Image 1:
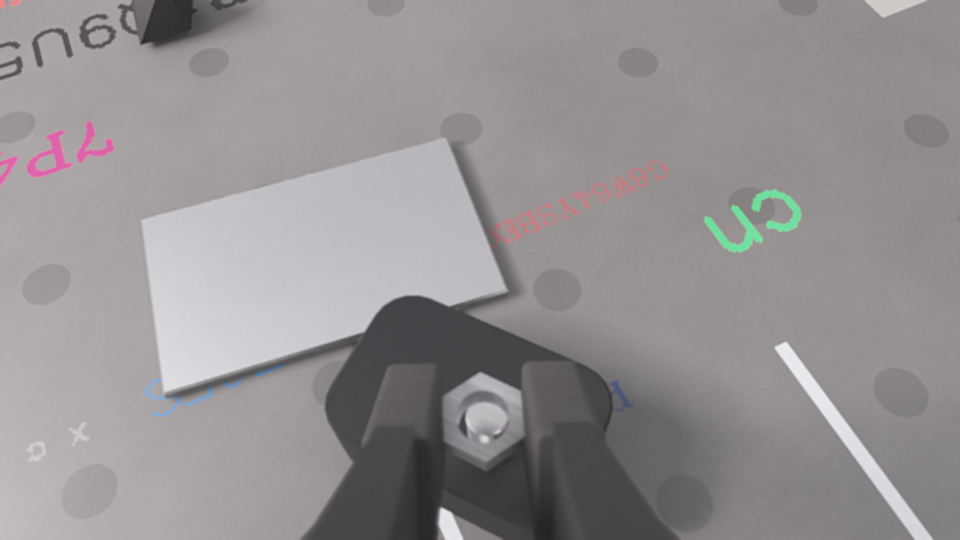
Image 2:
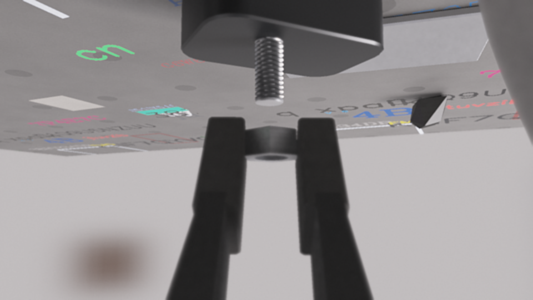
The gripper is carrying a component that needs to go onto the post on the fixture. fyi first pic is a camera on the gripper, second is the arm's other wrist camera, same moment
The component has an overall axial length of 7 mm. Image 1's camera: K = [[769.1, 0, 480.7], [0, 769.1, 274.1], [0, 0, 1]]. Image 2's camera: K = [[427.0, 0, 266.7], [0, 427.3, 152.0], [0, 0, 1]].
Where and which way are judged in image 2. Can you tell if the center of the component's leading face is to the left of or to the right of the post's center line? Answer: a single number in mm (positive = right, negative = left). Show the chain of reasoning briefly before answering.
Leading end at (271, 132), post at (269, 103)
Gap along the axis ≈ 8.8 mm
Pushed straight on, it lands at (271, 98)
Its miss has a component of 1.9 px right
Scale that way ≈ 3.76 px/mm
Offset = 1.9 / 3.76 = 0.5 mm
=> 0.5
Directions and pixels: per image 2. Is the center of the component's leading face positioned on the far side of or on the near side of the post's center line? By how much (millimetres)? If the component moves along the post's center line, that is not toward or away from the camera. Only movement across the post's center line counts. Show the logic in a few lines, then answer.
Image 2: leading end at (271, 132), post at (269, 103)
Image 1: leading end at (484, 427), post at (487, 414)
Let g be the gap along the axis, d the offset away from image 2's camera, and s the offset to the right in image 2
s ≈ 0.5 mm
In image 2 it looks 7.4 mm out along the axis: 0.97 g + 0.22 d = 7.4
In image 1 it looks -2.1 mm out along the axis: 0.34 g + 0.94 d + 0.02 s = -2.1
Solving: g = 8.9 mm, d = -5.5 mm
=> 5.5 mm to the near side
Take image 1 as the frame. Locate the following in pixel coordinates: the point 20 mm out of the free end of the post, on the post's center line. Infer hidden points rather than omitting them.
(485, 371)
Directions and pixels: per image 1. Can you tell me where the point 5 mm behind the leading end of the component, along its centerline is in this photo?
(483, 419)
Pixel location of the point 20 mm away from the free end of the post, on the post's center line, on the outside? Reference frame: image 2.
(269, 176)
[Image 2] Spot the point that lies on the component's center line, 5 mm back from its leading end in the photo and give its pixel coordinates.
(271, 151)
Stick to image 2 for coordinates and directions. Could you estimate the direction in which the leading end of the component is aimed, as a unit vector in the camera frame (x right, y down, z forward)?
[-0.01, -0.98, 0.17]
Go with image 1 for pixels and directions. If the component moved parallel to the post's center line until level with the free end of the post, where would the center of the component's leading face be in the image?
(485, 443)
